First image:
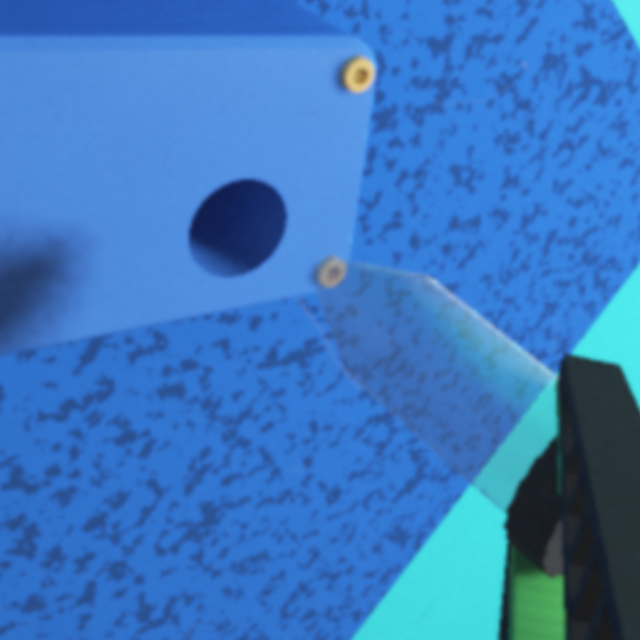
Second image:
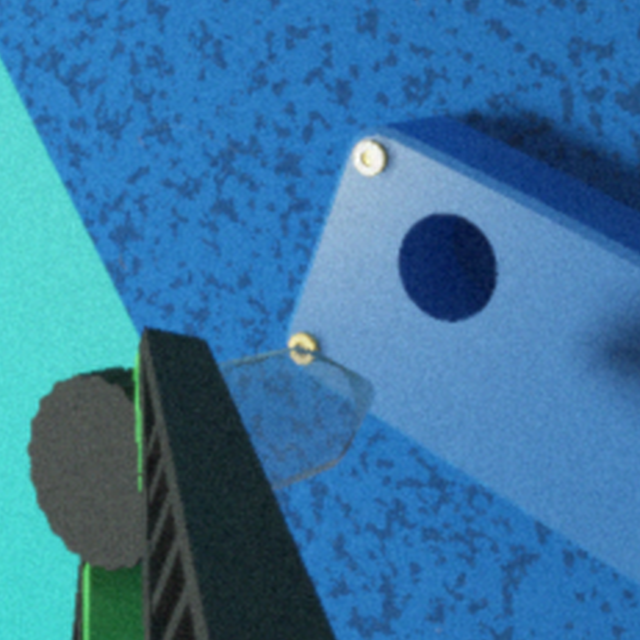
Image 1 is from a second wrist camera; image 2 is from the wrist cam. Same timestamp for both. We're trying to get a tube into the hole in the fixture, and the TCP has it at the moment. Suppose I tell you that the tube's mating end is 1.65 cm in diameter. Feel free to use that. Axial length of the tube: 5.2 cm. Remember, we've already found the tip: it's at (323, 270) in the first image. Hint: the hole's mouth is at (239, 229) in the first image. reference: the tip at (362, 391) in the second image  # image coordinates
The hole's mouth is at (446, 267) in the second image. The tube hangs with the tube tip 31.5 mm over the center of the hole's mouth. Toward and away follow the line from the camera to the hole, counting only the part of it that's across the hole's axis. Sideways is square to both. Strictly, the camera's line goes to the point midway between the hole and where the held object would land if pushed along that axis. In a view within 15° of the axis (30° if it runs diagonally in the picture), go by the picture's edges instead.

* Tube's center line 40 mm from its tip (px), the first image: (530, 443)
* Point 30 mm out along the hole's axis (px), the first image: (342, 318)
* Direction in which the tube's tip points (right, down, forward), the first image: [-0.70, -0.55, 0.45]
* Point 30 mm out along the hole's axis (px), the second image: (358, 309)
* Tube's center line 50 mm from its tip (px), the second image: (107, 469)
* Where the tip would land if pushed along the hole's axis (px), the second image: (453, 336)
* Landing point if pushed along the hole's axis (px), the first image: (211, 176)

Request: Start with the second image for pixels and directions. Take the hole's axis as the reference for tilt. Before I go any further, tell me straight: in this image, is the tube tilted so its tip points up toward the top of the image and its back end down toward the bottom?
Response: No

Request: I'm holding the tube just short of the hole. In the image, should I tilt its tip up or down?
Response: Up

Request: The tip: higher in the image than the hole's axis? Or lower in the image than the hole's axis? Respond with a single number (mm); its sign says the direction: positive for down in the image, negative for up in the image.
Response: 10.2

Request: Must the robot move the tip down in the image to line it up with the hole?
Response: No

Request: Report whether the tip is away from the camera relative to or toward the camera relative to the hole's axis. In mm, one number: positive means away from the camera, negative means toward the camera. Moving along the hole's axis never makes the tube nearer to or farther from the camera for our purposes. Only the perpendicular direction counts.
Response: 4.7
